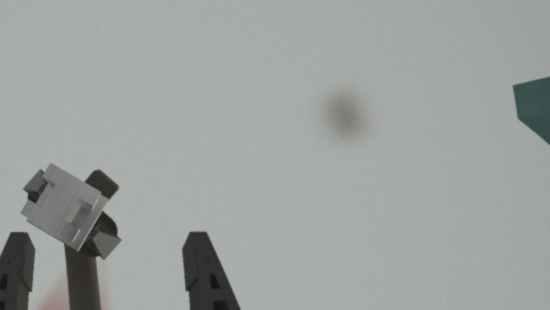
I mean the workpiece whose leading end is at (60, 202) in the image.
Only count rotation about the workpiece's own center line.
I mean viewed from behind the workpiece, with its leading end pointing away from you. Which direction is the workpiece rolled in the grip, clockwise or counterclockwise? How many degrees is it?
clockwise, 11°
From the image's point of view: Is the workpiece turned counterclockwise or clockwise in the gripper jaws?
counterclockwise
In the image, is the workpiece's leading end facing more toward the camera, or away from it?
toward
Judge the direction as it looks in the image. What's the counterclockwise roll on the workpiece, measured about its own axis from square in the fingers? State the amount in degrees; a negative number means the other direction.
11
